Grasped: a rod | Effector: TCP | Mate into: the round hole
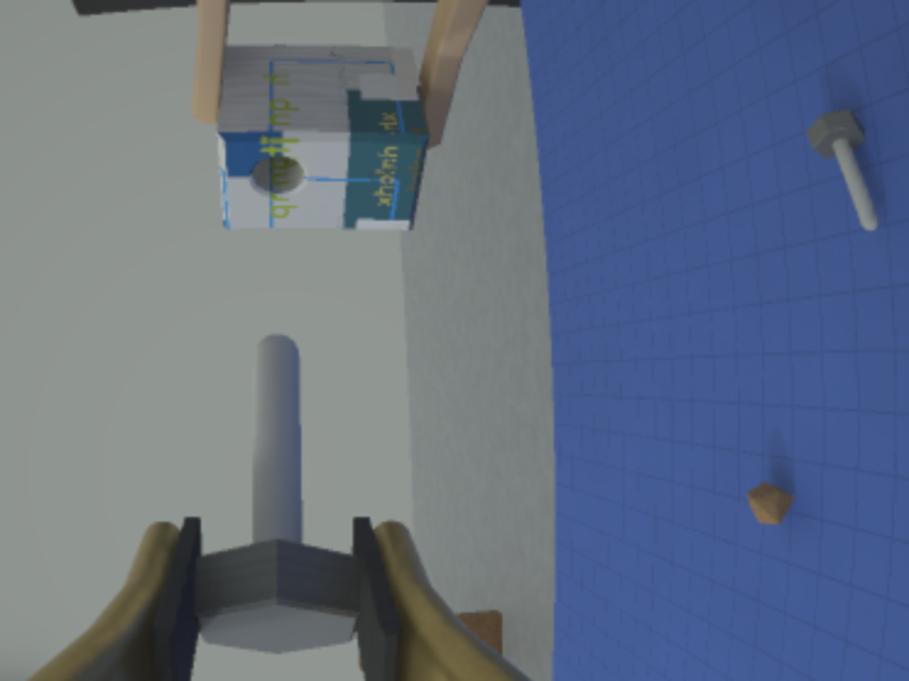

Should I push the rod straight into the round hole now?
Yes. It's lined up and straight, so push it straight in.
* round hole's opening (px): [278, 177]
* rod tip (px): [276, 338]
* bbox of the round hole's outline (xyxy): [252, 158, 304, 195]
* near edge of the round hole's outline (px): [278, 158]
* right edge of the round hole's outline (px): [304, 177]
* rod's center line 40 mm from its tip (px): [277, 625]
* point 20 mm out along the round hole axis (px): [278, 271]
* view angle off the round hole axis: 43 deg
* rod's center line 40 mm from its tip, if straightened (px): [277, 626]
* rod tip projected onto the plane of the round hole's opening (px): [276, 177]
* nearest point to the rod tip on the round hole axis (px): [279, 338]
